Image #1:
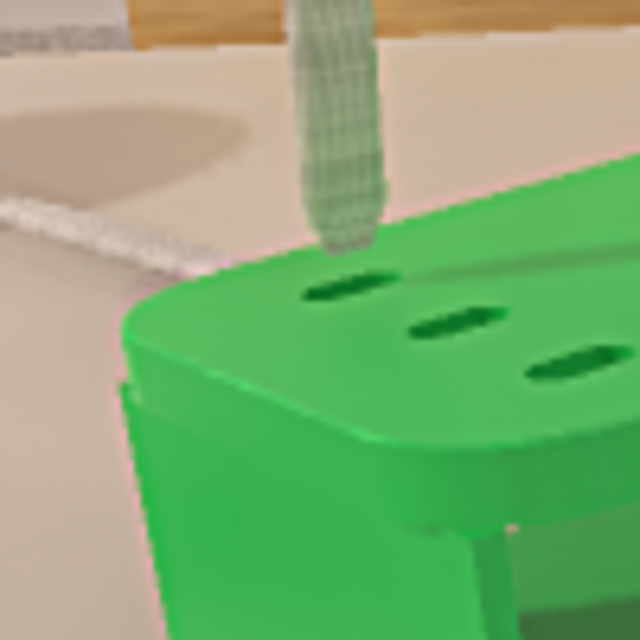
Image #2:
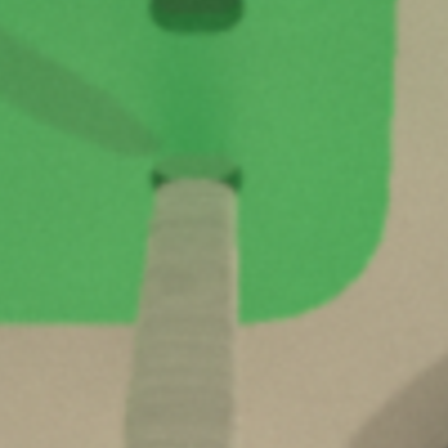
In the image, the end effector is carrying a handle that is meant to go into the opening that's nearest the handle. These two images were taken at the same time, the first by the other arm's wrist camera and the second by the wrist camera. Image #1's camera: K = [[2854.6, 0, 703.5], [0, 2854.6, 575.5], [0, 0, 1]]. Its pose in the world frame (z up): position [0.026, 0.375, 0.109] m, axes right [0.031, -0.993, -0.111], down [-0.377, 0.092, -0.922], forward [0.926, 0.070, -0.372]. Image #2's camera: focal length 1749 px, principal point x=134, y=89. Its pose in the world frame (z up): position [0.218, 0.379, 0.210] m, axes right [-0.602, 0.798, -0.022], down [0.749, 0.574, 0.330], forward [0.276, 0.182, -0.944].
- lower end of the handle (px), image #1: x=347, y=247
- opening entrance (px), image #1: x=351, y=286
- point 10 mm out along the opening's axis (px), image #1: x=333, y=177
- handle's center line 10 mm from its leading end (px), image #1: x=339, y=139
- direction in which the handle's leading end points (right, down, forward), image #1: [0.02, 0.89, 0.45]
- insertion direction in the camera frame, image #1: [0.11, 0.92, 0.37]
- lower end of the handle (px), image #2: x=195, y=190
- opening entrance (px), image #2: x=196, y=178
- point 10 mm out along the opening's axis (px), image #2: x=197, y=217
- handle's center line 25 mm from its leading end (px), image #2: x=190, y=266
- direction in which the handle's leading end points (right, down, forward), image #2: [0.05, -0.21, 0.98]
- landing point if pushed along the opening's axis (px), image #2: x=194, y=177
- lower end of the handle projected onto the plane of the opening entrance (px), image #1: x=353, y=285
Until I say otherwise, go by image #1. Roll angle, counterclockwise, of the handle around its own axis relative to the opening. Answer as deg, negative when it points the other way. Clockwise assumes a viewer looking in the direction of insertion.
0
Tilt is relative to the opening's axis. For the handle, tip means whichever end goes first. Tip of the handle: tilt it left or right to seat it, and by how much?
Right by 5°
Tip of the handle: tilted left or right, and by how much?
Left by 5°
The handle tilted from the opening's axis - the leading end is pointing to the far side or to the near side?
far side
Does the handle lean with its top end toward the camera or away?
toward
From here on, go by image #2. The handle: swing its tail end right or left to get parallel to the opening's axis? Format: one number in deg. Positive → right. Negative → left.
+1
